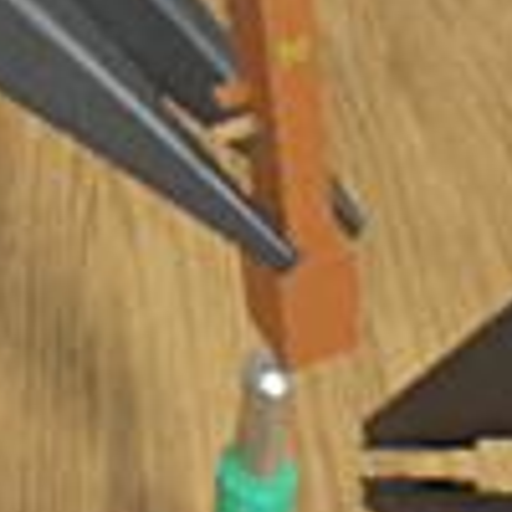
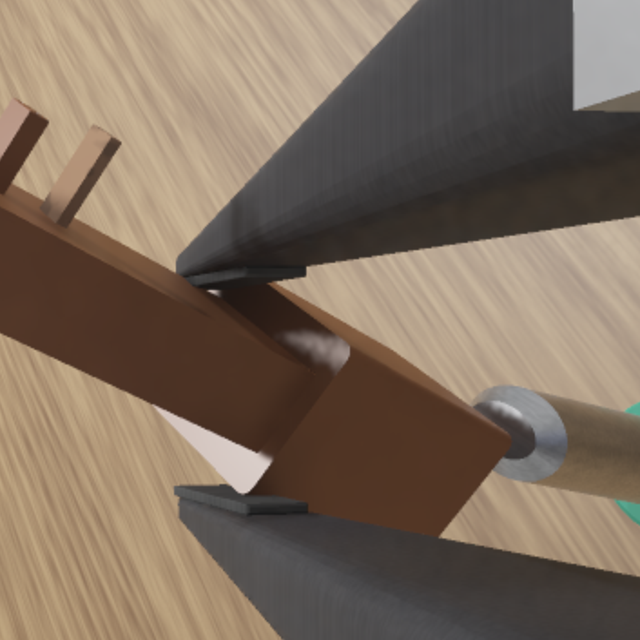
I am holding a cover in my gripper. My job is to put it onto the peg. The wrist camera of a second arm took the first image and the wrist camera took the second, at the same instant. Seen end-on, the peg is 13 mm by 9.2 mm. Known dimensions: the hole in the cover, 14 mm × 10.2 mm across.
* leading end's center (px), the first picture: [302, 329]
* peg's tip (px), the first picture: [268, 362]
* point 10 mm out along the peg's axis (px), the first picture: [272, 324]
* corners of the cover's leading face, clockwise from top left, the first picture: [245, 312], [317, 285], [362, 346], [287, 375]
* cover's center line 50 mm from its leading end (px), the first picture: [281, 121]
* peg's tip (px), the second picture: [501, 429]
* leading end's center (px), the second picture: [399, 454]
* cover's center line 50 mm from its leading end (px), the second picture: [38, 270]
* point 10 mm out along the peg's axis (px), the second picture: [434, 415]
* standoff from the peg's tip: 9 mm
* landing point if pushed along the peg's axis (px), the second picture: [458, 465]
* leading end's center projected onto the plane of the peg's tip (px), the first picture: [298, 363]
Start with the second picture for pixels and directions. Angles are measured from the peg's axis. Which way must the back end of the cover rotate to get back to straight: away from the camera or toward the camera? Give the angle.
Away from the camera, 3.0°
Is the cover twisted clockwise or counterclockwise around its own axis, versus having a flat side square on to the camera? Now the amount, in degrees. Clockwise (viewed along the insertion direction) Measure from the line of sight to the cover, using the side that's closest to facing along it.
clockwise, 9.9 degrees
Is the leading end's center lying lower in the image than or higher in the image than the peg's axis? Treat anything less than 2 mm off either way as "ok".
lower
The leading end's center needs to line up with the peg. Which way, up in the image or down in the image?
up
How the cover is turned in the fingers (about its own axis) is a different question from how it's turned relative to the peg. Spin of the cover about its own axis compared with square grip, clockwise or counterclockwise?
clockwise
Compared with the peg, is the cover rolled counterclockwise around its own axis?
no
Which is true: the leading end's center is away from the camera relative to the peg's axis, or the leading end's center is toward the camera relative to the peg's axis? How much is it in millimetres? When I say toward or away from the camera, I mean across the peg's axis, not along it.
away, 4 mm
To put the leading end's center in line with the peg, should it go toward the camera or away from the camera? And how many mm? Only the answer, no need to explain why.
toward, 4 mm
